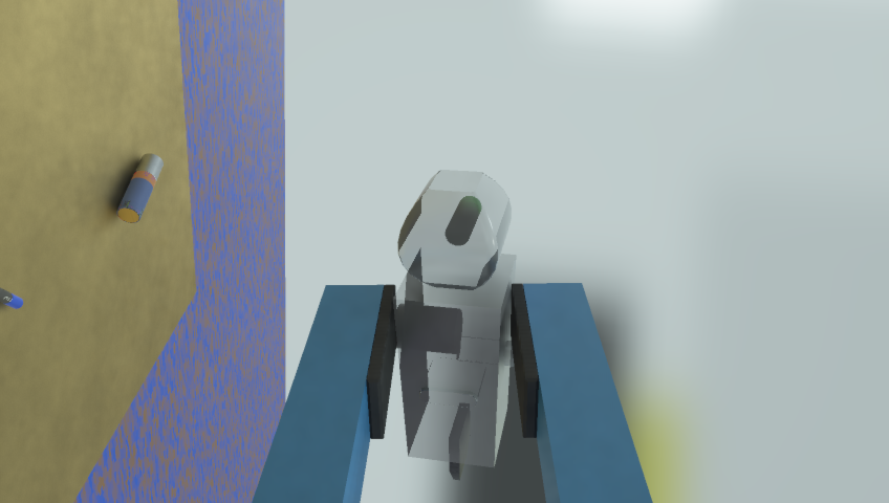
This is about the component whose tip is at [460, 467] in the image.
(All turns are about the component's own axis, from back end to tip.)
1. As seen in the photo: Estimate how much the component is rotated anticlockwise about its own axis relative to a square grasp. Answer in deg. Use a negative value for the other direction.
-11
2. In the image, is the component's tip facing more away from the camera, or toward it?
away
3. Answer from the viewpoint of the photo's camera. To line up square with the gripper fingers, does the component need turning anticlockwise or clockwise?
anticlockwise
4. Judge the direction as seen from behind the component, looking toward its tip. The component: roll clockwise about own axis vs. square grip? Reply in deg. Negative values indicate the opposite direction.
11
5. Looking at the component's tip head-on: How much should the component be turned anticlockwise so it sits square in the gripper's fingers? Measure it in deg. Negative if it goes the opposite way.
-11
